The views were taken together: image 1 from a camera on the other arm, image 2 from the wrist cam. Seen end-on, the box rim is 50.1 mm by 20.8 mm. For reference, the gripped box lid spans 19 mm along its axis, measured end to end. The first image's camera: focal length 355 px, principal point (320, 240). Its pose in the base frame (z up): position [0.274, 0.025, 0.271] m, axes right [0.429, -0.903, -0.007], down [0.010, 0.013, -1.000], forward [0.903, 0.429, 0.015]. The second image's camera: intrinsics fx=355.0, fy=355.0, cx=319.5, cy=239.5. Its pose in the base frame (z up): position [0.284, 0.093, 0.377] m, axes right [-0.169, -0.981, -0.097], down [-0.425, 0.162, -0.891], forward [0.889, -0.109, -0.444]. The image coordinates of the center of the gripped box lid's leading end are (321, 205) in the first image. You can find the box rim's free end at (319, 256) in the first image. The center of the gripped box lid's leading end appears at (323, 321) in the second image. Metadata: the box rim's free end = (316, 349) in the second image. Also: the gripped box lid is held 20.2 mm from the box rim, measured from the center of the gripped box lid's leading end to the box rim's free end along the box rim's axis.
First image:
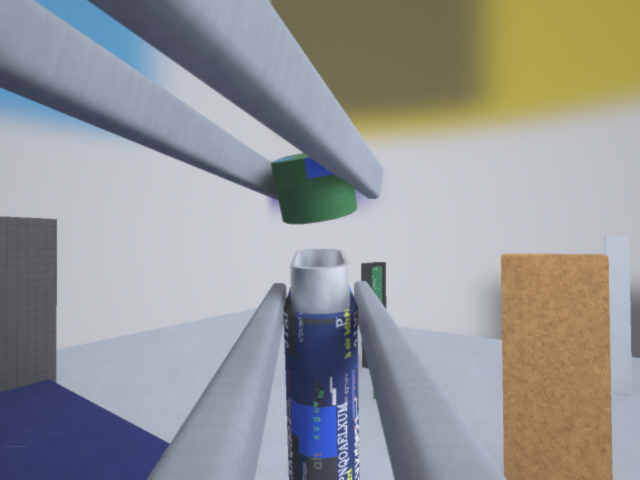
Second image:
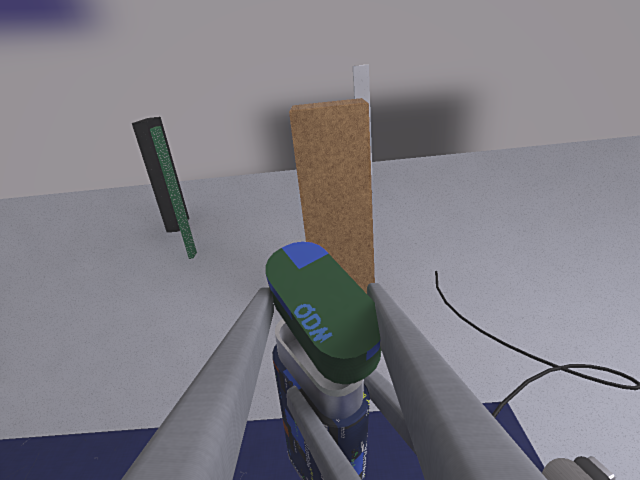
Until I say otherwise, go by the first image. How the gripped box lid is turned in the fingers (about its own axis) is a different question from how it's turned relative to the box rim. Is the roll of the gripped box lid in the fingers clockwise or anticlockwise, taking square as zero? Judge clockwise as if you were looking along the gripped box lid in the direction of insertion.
anticlockwise
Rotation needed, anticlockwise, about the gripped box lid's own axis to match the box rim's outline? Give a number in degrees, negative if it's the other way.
3
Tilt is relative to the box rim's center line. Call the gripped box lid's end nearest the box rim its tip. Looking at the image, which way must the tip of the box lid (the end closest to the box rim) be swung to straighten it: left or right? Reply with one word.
left
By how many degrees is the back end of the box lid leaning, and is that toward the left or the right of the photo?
9°, toward the left.
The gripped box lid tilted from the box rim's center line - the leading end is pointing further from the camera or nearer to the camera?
further
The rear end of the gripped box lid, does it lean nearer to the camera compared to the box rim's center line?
yes
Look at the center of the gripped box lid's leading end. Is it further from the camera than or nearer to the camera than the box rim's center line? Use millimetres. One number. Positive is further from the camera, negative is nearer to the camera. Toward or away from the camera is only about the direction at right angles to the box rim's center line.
-5
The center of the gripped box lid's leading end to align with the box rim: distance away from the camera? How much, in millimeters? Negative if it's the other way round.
5
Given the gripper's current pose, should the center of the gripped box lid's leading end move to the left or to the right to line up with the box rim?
left
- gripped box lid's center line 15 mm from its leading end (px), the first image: (314, 165)
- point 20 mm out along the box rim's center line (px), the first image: (318, 206)
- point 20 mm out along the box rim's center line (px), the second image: (314, 316)
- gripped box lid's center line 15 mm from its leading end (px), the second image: (321, 299)
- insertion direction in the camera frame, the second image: [0.04, 0.84, 0.54]
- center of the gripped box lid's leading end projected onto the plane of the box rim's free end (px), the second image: (324, 355)
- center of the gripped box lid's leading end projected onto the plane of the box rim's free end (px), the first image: (322, 258)
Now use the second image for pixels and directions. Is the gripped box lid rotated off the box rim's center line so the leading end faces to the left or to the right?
right
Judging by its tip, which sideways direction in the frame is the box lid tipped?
Right
